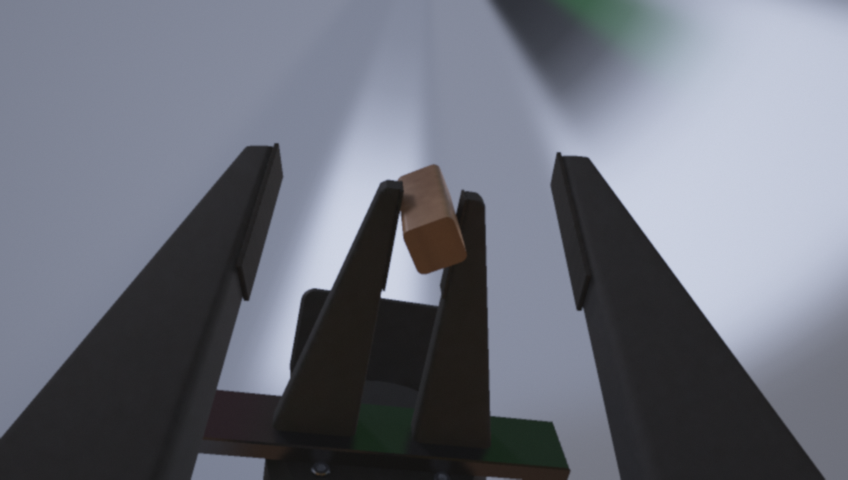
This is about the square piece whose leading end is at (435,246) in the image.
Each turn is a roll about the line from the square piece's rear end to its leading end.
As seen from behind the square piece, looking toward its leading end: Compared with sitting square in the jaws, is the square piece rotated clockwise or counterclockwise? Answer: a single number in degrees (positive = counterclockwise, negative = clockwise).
-30.8

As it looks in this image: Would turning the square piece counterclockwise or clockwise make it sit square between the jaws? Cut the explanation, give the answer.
Clockwise

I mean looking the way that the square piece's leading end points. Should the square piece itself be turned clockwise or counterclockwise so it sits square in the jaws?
Counterclockwise
